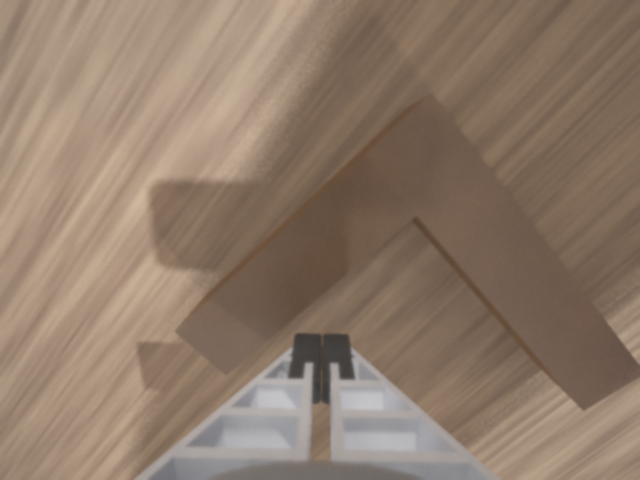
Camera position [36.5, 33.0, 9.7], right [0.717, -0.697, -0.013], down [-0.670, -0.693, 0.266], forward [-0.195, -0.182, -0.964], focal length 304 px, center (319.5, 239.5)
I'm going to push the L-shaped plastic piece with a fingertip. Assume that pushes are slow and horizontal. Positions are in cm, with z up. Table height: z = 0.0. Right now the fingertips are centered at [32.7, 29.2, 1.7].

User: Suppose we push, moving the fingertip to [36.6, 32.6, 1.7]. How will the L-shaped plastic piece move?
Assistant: It slides, and turns clockwise by about 35° (seen from above).

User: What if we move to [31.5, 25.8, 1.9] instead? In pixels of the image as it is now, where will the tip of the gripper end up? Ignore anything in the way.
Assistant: [367, 434]
